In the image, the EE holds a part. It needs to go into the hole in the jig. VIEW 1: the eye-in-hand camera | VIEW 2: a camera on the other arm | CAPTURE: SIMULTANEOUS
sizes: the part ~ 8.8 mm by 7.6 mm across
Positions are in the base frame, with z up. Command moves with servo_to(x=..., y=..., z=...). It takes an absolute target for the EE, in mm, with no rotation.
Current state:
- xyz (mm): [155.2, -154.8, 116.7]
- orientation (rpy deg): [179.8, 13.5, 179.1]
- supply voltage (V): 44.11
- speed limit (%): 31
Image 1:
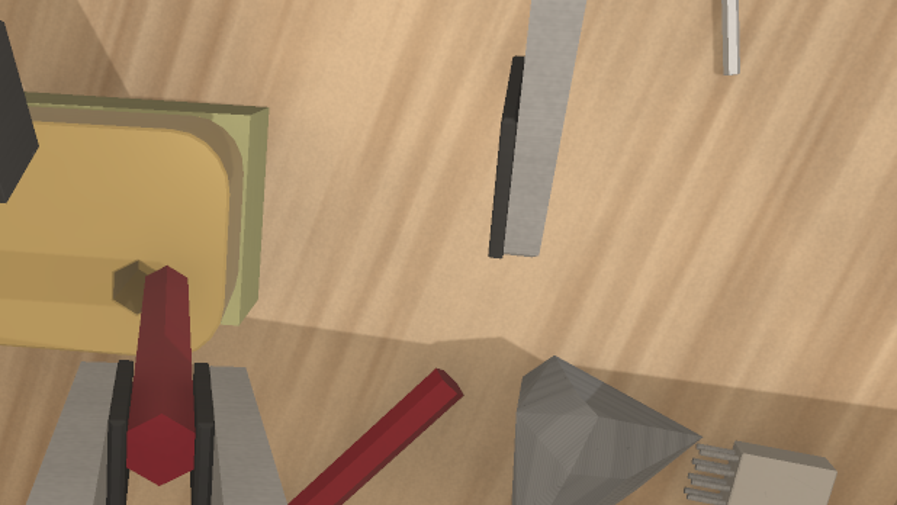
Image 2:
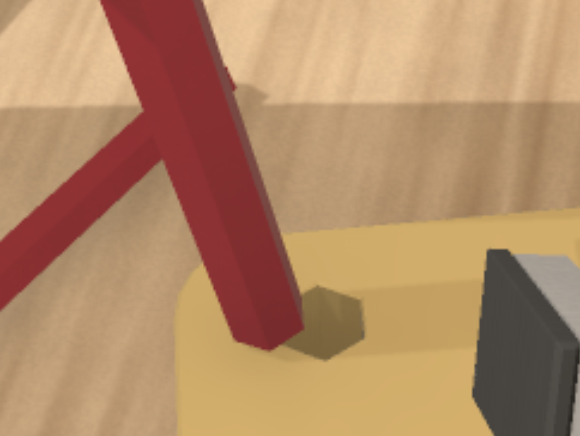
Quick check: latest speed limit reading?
31%
